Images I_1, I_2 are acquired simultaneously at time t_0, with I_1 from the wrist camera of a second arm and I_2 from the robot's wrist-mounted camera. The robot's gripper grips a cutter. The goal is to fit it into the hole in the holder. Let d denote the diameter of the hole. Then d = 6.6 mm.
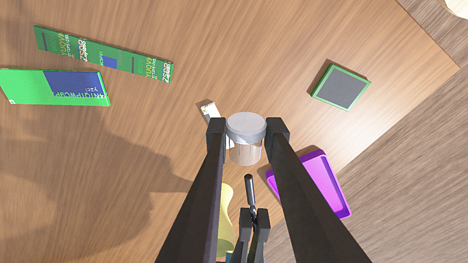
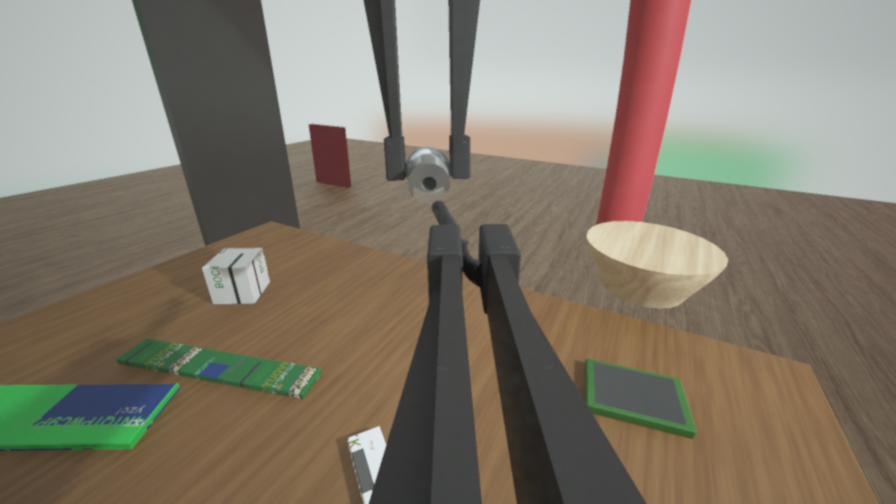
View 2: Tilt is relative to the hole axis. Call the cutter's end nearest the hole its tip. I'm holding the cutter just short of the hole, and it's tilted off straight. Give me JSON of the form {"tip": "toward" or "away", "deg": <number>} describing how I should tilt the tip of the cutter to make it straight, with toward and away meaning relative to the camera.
{"tip": "toward", "deg": 4}
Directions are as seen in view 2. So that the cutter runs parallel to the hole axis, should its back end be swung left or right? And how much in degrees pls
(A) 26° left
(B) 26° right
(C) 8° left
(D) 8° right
C
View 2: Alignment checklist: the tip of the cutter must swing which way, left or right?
right
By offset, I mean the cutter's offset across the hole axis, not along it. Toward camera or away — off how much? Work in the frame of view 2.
2 mm away from the camera.
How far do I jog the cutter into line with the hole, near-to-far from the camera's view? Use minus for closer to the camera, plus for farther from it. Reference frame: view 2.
-2 mm
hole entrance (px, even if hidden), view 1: [244, 154]
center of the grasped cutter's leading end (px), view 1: [248, 176]
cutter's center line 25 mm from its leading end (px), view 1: [251, 201]
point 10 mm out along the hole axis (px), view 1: [244, 166]
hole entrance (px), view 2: [429, 184]
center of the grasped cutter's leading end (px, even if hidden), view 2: [438, 206]
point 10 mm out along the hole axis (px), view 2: [429, 192]
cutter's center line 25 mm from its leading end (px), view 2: [451, 229]
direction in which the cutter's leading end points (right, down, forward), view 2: [-0.20, -0.41, 0.89]
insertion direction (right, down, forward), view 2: [-0.07, -0.50, 0.87]
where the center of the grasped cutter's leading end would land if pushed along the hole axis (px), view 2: [436, 188]
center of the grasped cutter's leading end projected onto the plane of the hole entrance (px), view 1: [249, 152]
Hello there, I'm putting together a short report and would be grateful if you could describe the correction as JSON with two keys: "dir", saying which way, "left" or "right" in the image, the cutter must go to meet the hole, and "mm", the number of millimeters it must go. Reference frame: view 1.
{"dir": "left", "mm": 3}
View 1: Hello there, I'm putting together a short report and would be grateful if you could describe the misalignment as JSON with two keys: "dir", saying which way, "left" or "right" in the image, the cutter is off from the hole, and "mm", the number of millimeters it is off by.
{"dir": "right", "mm": 3}
